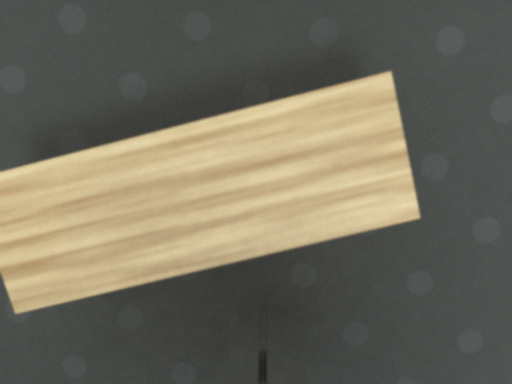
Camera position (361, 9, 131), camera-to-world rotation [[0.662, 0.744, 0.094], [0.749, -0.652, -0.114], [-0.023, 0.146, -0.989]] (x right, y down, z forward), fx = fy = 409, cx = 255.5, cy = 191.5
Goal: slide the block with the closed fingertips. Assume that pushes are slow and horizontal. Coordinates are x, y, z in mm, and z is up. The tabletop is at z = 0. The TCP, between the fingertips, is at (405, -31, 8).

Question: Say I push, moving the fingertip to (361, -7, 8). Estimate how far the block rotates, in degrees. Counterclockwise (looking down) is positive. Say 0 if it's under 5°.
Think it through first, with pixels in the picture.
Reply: The push goes from (263, 318) to (226, 165).
In the picture, it goes mostly up.
The center of mass is at (202, 190). Projected to the push's height, it's at (205, 187).
The push's line passes right of the center of mass.
Pushing up, right of the center of mass, turns it counterclockwise.
Answer: 16

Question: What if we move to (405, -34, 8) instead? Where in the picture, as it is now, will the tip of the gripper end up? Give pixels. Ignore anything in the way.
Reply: (256, 324)
